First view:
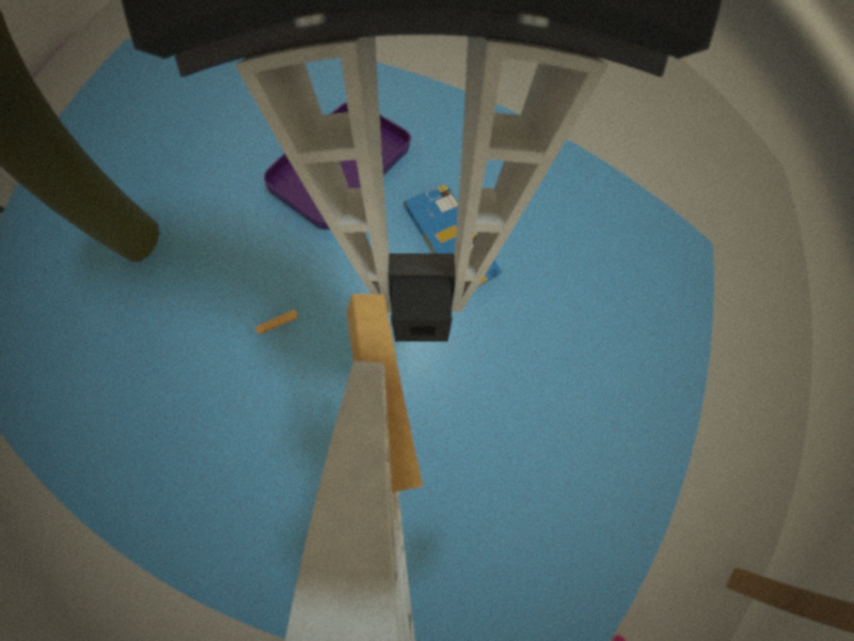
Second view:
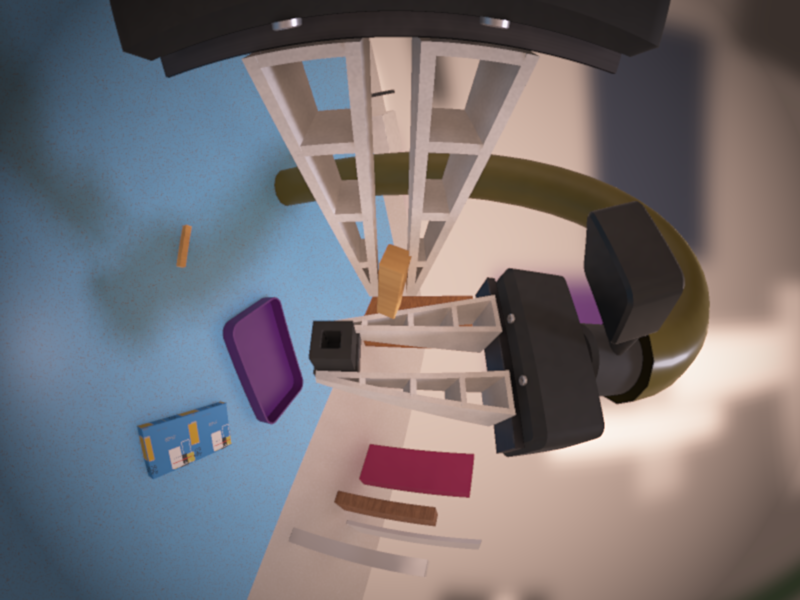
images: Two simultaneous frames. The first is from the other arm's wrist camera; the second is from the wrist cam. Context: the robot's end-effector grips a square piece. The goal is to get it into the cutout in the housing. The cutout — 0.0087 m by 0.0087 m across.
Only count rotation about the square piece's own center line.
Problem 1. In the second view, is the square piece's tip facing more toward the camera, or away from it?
Away
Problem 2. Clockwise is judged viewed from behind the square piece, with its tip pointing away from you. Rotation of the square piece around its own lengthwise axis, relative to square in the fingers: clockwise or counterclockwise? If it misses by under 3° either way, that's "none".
Clockwise
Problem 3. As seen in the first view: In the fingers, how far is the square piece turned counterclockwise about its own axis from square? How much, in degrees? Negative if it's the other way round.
-22
